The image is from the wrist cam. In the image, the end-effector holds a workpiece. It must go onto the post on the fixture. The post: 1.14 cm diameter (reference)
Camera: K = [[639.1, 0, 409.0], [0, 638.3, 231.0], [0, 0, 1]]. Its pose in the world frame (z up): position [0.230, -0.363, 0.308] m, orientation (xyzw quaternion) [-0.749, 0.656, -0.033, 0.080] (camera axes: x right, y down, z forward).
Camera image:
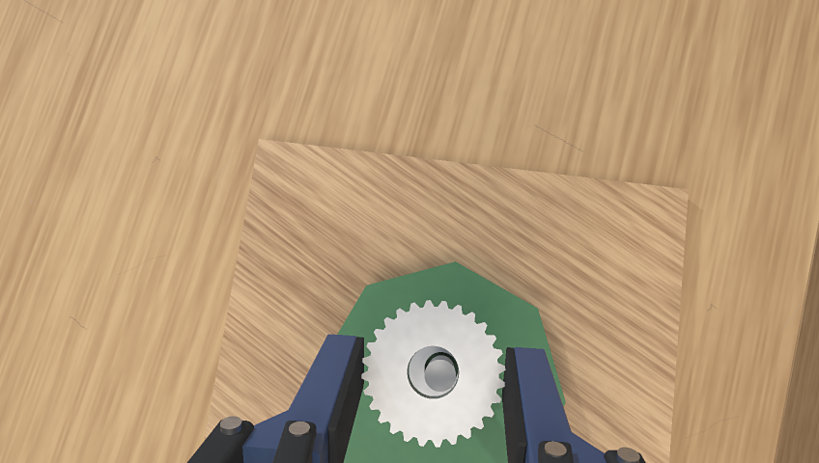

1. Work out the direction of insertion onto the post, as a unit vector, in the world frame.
[0.00, 0.00, -1.00]
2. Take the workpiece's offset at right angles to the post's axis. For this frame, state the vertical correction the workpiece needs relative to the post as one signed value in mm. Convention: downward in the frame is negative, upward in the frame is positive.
-3.9 mm
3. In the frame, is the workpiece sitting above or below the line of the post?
Above
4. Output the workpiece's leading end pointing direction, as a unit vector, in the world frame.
[0.00, 0.00, -1.00]
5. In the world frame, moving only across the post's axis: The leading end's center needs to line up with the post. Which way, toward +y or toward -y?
-y
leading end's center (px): (433, 370)
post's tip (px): (440, 375)
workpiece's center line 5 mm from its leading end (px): (433, 371)
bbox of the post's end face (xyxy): [424, 359, 455, 391]
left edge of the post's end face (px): (424, 375)
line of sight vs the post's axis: 3°
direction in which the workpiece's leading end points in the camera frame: [0.06, 0.16, 0.98]
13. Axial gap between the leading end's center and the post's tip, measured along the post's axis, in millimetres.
Can't tell exactly when looking along the axis: roughly 25 to 49 mm. A look from the side would help.
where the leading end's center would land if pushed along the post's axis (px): (435, 364)
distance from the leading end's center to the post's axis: 4.2 mm
